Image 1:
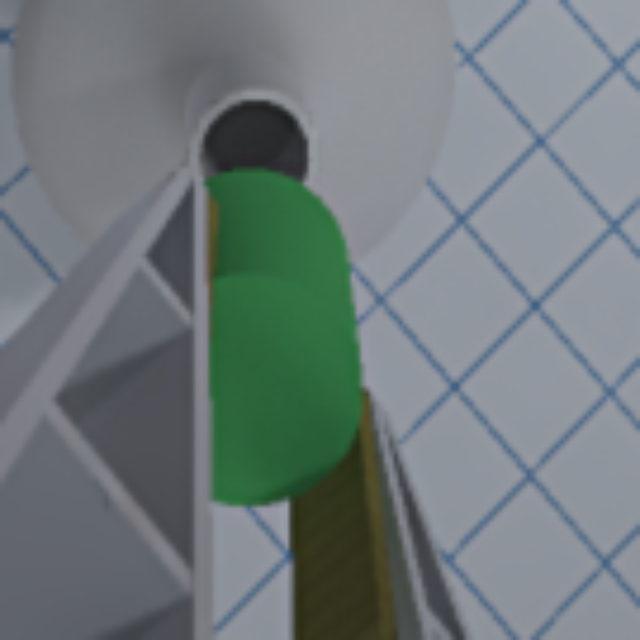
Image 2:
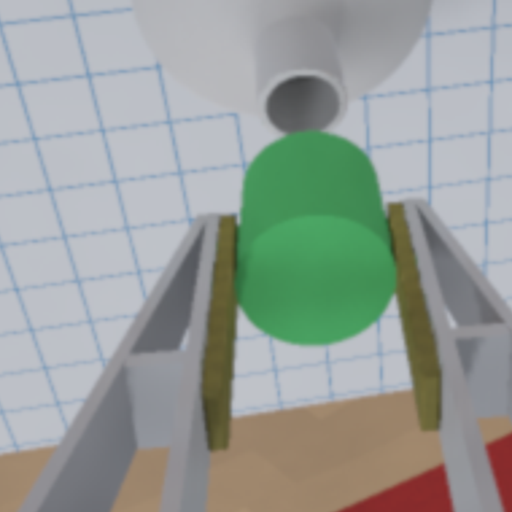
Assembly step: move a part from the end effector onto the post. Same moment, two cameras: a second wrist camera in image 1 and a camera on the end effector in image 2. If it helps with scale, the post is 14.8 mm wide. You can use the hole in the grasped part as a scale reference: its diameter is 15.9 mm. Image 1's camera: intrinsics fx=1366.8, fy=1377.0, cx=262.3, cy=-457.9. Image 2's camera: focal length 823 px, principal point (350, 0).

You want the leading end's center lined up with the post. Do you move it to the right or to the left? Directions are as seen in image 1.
Right

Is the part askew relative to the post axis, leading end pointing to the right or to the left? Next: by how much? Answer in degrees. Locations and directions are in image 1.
5 degrees right

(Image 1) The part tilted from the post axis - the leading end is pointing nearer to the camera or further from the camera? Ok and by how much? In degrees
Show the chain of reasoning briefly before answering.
Leading end at (250, 267)
10 mm back along its center line: (249, 329)
If it were straight, that would be at (257, 313)
The difference has a component of 13.5 px further from the camera
At about 12.39 px/mm, that's 13.5 / 12.39 = 1.1 mm
Its tail end leans asin(1.1 / 10) = 6° that way, so its leading end points nearer to the camera
Final answer: 6 degrees nearer

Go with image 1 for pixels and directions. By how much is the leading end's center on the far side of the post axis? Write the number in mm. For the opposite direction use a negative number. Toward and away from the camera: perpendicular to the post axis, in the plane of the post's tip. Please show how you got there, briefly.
Image 1: leading end at (250, 267), post at (254, 157)
Image 2: leading end at (310, 189), post at (303, 106)
Let g be the gap along the axis, d the offset away from image 1's camera, and s the offset to the right in image 1
s ≈ -2.4 mm
In image 1 it looks 9.0 mm out along the axis: 0.3 g + 0.95 d + 0.02 s = 9.0
In image 2 it looks 11.2 mm out along the axis: 0.59 g - 0.44 d + 0.68 s = 11.2
Solving: g = 23.4 mm, d = 2.1 mm
Final answer: +2.1
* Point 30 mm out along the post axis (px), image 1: (276, 266)
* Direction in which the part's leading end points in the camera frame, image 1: [0.00, 0.00, 1.00]
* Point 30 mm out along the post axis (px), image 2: (322, 242)
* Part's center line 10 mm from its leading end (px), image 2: (313, 236)
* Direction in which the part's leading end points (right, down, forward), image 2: [-0.08, -0.36, 0.93]
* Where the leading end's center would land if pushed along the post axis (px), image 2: (297, 90)
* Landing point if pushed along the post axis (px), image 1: (237, 182)
